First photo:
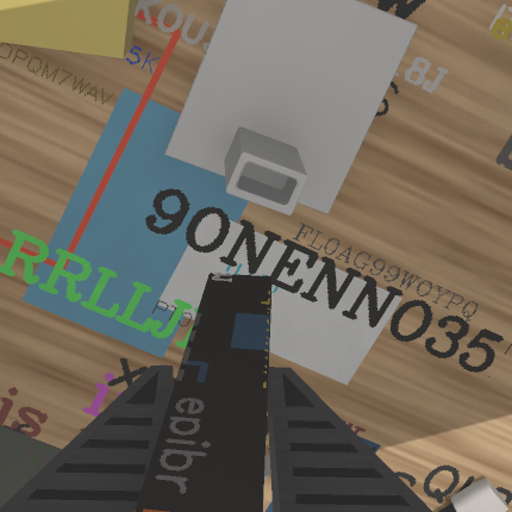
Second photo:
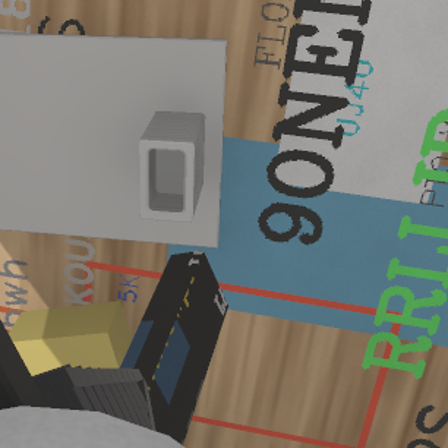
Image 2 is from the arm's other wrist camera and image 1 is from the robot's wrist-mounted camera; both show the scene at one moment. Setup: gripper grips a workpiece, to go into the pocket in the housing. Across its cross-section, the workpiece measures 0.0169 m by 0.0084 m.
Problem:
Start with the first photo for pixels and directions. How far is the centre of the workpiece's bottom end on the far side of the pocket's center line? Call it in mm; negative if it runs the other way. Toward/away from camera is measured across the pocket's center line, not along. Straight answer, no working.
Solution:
9.8
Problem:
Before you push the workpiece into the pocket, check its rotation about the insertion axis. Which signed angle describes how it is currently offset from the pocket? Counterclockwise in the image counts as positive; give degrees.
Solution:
+21°
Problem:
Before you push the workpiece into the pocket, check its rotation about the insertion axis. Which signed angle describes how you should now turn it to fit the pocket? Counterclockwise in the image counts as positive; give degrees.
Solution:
-21°
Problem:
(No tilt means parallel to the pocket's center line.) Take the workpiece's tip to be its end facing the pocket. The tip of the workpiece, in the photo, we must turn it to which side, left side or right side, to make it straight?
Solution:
left
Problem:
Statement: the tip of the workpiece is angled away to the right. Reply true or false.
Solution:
true
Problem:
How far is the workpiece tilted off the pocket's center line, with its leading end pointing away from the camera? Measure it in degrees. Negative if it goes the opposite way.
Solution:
12
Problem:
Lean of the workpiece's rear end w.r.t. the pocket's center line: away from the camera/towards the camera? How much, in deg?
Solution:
12° towards
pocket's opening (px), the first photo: (267, 184)
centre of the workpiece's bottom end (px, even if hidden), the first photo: (240, 289)
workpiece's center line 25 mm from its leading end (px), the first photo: (232, 335)
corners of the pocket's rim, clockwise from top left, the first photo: (247, 162), (298, 181), (286, 207), (235, 188)
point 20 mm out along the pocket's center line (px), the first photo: (273, 213)
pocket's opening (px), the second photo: (165, 182)
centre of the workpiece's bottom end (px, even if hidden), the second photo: (200, 279)
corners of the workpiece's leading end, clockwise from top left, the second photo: (173, 255), (202, 250), (226, 304), (198, 307)
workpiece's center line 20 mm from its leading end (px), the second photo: (176, 341)
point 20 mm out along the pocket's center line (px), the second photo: (153, 213)
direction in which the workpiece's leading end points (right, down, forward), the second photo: [0.32, -0.58, 0.75]
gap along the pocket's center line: 40.6 mm
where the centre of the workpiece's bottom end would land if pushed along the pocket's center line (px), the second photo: (217, 205)
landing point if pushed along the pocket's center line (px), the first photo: (234, 216)
